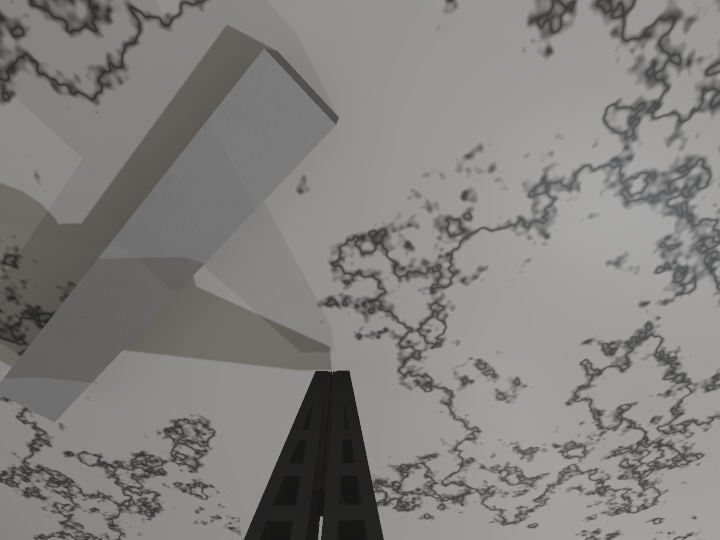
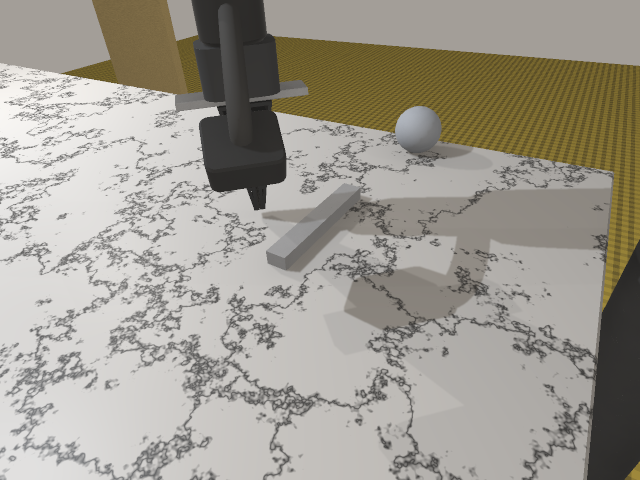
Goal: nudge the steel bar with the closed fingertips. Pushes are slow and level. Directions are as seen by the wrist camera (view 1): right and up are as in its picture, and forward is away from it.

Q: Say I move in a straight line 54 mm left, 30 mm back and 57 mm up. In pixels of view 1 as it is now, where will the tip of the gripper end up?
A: (76, 162)

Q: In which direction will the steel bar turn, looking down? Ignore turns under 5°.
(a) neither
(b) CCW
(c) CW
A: b

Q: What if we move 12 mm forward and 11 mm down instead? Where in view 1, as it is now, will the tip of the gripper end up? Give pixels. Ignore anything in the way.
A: (336, 404)

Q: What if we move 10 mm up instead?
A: (333, 348)
